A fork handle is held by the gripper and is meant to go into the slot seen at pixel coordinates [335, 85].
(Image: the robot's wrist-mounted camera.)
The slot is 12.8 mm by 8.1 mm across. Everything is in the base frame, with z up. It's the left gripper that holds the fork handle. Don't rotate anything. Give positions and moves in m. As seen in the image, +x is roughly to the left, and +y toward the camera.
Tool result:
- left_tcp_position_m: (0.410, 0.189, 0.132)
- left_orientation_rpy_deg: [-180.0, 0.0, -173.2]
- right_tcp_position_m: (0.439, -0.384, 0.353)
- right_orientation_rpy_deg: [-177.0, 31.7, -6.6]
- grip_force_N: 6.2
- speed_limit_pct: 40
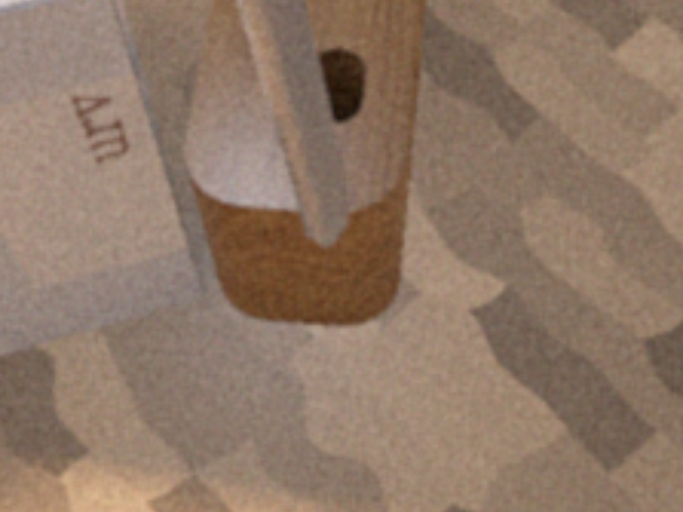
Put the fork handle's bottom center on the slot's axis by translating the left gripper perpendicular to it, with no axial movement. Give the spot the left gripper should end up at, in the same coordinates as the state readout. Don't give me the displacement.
(0.412, 0.165, 0.132)
